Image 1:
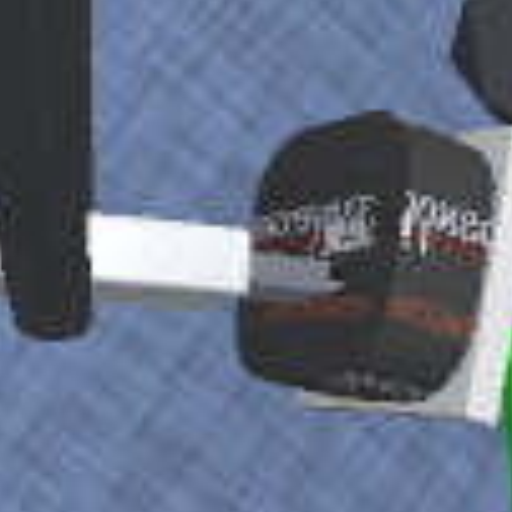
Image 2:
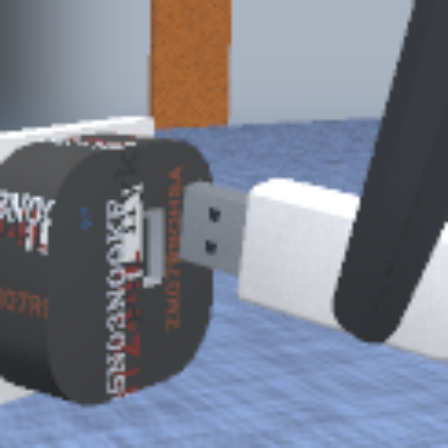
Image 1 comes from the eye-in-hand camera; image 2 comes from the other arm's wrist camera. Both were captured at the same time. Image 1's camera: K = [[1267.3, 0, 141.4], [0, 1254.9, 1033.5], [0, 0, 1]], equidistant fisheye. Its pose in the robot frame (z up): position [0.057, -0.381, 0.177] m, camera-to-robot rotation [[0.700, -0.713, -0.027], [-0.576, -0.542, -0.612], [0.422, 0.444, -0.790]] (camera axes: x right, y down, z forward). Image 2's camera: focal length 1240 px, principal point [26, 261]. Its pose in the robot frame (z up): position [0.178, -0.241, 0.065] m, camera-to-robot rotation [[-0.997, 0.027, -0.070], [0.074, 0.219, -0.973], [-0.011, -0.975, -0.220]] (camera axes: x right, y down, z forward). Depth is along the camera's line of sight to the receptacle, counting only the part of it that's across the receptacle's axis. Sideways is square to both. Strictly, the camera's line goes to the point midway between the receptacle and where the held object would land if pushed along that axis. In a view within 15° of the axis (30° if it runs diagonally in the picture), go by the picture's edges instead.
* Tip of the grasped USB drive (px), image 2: [188, 219]
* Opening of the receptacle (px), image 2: [153, 247]
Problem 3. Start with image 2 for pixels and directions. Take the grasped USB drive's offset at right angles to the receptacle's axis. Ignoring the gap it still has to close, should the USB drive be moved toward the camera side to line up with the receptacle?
Yes
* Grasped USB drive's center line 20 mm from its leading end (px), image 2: [304, 251]
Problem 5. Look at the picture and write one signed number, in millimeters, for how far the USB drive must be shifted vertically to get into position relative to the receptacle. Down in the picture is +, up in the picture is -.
+5.2 mm
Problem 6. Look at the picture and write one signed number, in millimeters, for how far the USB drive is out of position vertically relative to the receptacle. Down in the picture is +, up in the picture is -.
-5.2 mm
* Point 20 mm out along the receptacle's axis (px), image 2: [260, 266]
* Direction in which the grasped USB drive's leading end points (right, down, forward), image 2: [-0.78, -0.26, 0.58]
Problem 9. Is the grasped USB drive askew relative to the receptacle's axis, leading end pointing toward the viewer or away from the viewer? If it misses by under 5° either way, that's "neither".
Toward
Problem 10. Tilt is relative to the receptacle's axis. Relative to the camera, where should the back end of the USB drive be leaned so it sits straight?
Toward the camera
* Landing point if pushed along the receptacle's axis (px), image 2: [165, 216]
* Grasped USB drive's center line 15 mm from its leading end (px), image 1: [202, 270]
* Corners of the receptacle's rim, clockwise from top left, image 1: [301, 259], [351, 253], [345, 286], [296, 290]
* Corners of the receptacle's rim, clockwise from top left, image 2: [144, 211], [163, 207], [162, 282], [143, 287]
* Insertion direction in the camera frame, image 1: [0.89, -0.06, 0.44]
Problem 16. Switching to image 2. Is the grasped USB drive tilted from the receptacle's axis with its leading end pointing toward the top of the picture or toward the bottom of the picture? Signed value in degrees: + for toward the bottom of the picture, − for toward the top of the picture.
-6
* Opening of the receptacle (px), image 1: [323, 272]
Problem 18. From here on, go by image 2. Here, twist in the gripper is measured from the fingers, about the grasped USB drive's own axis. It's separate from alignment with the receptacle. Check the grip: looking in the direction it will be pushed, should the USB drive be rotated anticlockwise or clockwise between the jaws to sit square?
It should be rotated anticlockwise between the jaws.
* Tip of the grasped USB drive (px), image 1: [310, 283]
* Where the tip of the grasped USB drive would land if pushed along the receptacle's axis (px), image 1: [338, 291]
